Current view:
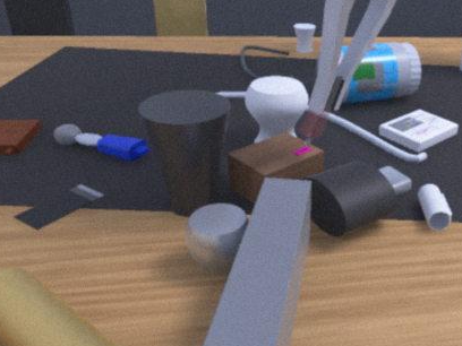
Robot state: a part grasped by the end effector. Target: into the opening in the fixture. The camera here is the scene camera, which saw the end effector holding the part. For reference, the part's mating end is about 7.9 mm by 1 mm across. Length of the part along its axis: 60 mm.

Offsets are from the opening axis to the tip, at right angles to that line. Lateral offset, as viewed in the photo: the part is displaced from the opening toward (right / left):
Right
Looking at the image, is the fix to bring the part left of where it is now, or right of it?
The fix is to bring it left.
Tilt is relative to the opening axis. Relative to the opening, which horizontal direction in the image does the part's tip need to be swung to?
Right
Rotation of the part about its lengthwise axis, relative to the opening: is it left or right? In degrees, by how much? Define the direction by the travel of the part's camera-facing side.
Unclear from this view: somewhere between 31° left and 20° right. A closer look or another angle would help.
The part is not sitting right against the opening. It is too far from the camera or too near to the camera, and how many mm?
Too near to the camera, by 13.0 mm.
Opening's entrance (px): (302, 150)
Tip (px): (306, 144)
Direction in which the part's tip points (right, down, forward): [-0.34, 0.85, 0.40]
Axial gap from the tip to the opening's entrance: 11.2 mm
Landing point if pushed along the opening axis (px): (306, 157)
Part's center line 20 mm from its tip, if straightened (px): (307, 120)
